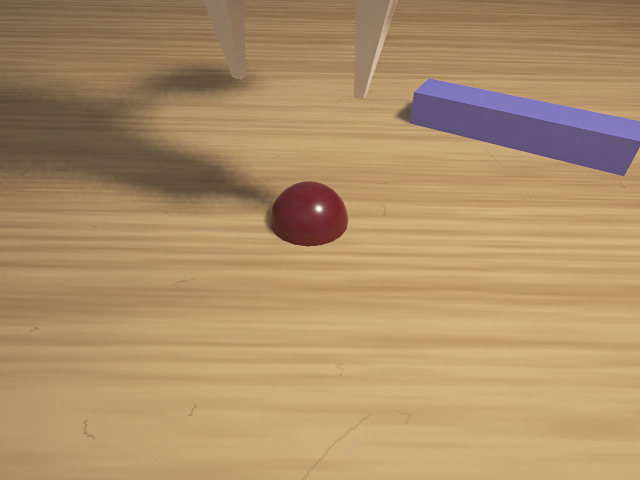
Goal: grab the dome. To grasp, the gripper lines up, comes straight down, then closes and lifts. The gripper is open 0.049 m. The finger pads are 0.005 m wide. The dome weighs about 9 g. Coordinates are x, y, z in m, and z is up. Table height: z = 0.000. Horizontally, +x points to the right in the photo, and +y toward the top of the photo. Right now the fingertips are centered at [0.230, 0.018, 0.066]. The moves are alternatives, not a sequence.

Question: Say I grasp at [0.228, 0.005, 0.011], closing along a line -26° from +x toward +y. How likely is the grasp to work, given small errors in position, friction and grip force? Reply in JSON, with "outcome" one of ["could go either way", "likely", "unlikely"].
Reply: {"outcome": "unlikely"}

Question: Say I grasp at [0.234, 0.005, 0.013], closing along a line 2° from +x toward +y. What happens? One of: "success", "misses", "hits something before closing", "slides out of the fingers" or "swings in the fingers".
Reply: slides out of the fingers
